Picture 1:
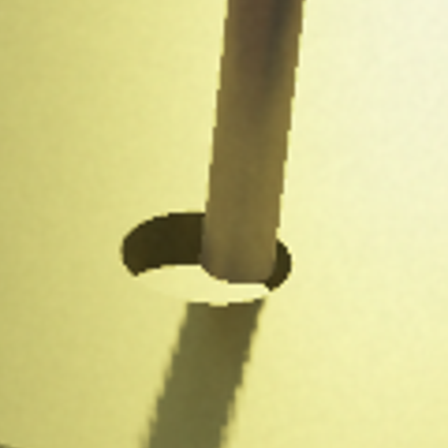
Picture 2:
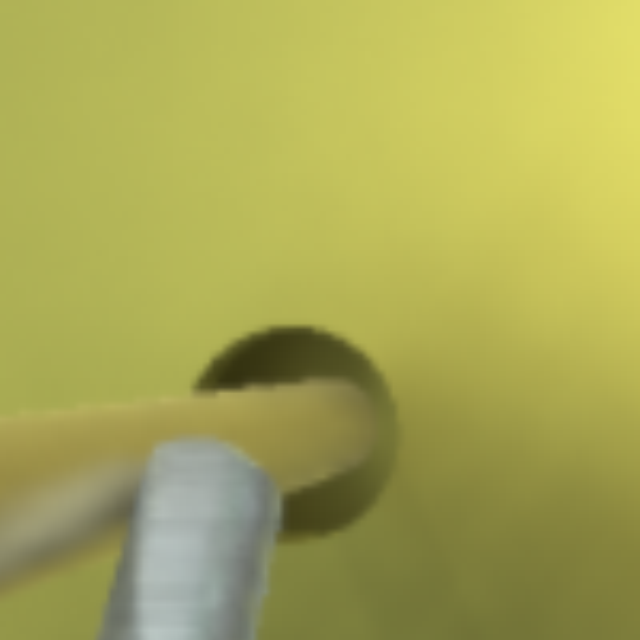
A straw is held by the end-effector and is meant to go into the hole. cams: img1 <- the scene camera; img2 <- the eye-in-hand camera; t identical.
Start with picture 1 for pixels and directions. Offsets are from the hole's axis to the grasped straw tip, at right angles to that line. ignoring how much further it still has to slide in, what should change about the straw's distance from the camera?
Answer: make it farther
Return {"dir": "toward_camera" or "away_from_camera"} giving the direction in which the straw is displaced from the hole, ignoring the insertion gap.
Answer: {"dir": "toward_camera"}
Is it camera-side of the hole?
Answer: Yes.
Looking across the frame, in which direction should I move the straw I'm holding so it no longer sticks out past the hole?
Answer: To the left.
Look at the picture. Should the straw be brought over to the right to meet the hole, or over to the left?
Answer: left
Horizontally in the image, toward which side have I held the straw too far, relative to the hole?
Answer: The right.
